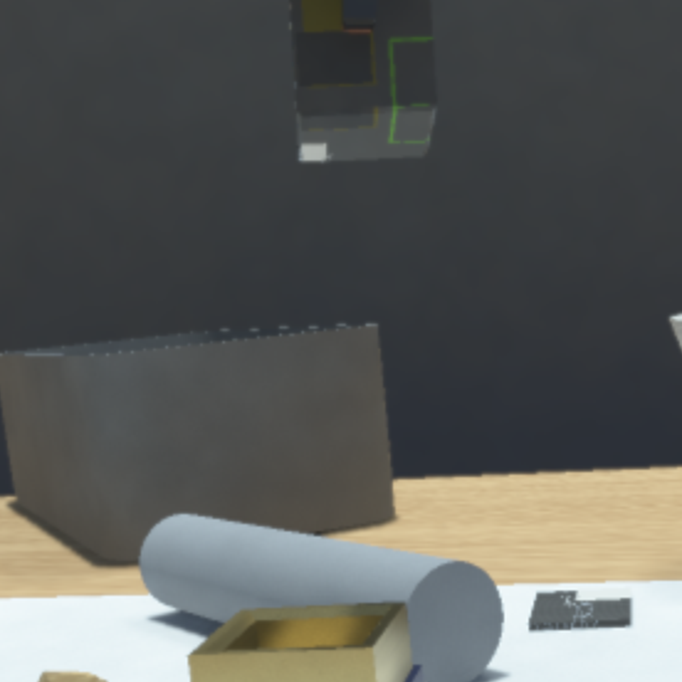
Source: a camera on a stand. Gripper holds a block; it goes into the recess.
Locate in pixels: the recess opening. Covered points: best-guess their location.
(302, 626)
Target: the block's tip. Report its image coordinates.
(365, 137)
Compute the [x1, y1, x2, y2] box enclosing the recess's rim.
[214, 606, 383, 648]
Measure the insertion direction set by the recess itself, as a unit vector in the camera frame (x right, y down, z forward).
[0.10, 0.97, 0.21]
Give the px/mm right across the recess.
5.9
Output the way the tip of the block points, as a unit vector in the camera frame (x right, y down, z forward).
[0.06, 1.00, -0.03]
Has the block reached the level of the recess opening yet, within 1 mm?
no
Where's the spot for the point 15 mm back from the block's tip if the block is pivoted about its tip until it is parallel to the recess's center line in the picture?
(355, 36)
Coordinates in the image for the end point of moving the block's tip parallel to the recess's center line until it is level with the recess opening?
(409, 618)
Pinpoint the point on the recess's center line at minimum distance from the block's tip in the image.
(249, 150)
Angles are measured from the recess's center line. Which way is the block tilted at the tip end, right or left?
Left
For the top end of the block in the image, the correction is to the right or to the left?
left
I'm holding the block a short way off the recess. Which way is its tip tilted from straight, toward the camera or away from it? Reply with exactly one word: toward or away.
toward
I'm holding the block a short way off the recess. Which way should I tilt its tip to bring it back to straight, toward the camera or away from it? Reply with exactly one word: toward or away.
away
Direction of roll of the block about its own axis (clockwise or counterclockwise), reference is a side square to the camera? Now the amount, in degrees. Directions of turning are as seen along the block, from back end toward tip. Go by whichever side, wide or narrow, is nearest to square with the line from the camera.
counterclockwise, 3 degrees
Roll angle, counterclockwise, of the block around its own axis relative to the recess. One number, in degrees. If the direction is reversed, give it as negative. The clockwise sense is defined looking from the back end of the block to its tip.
14
